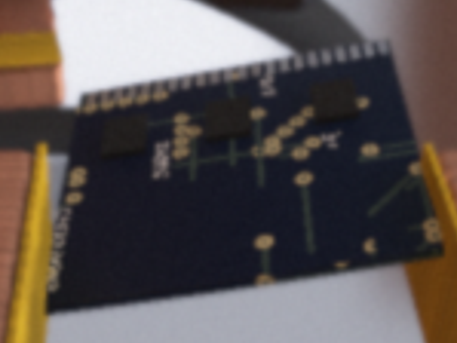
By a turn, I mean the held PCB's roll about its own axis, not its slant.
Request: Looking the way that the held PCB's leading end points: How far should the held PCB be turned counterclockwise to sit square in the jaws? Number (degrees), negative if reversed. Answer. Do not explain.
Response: -14

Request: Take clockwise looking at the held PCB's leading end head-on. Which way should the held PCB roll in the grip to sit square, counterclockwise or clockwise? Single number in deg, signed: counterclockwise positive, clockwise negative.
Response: +14
